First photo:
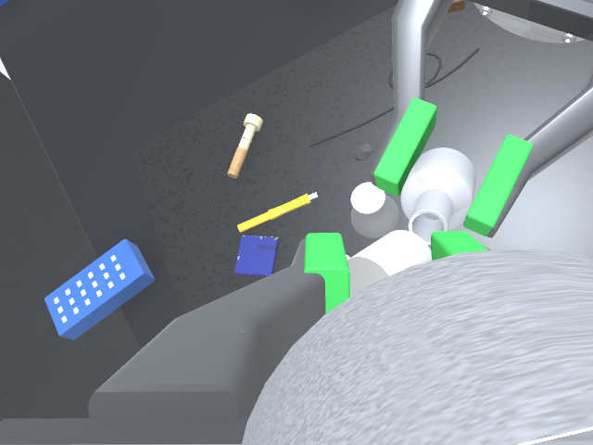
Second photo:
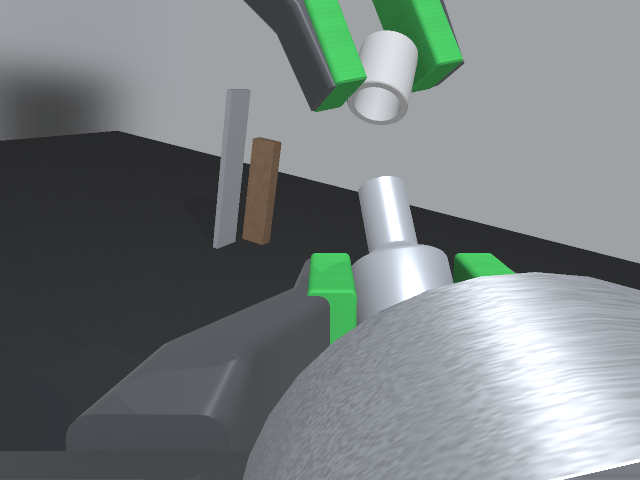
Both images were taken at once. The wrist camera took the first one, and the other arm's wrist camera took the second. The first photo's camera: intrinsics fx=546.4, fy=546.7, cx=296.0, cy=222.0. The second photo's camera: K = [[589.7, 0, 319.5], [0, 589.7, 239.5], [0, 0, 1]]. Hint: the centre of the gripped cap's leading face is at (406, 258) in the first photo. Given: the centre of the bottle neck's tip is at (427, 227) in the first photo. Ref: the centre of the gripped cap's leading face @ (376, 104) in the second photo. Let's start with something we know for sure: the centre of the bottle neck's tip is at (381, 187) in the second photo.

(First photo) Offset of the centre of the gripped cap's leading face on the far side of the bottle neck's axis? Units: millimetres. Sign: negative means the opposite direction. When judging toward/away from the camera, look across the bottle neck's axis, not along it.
-1.4
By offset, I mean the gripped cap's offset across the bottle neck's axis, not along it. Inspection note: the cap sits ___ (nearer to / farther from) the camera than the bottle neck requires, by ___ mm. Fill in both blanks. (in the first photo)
Nearer to, 1.4 mm
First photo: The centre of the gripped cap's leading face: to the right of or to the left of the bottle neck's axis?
left
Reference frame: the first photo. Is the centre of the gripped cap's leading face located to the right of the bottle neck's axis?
no
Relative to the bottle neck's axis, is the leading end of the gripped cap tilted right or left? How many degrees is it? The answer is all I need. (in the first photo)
right, 21°
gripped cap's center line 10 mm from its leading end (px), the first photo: (387, 273)
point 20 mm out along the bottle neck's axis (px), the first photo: (418, 257)
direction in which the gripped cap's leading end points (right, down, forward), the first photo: [0.65, -0.32, 0.69]
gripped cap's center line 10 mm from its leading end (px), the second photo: (383, 78)
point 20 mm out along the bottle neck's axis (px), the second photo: (368, 124)
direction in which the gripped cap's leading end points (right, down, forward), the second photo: [-0.23, 0.85, -0.48]
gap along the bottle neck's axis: 25.3 mm
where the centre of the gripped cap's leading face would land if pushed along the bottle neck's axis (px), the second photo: (393, 184)
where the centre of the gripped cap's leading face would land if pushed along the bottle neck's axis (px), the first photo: (419, 220)
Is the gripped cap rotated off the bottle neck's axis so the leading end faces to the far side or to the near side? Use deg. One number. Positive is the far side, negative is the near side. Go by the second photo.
-9
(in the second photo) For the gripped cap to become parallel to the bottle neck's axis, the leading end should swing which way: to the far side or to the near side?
far side
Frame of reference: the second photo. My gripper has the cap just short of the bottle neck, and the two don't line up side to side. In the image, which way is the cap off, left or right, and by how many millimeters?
Right, 3.2 mm
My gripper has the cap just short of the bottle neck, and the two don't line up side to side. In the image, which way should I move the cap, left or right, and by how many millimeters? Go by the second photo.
Left, 3.2 mm
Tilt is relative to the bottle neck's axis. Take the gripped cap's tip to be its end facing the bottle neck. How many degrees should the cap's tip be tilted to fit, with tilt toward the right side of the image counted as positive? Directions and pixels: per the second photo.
19°
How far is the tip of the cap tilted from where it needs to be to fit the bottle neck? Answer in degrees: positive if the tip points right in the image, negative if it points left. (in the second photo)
-19°
